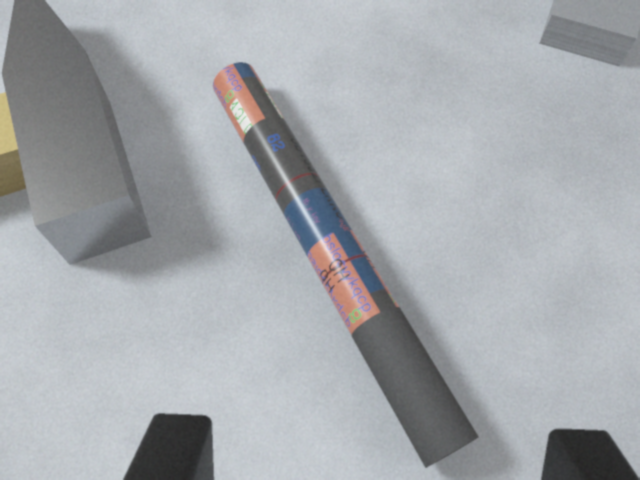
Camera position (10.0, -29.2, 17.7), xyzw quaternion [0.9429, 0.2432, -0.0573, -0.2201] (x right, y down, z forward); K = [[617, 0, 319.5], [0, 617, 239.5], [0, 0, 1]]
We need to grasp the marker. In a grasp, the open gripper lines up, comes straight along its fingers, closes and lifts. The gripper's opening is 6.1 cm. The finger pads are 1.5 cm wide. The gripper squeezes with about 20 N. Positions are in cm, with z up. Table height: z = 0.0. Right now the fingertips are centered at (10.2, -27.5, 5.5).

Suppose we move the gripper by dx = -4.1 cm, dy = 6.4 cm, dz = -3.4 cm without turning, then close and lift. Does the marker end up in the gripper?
No.
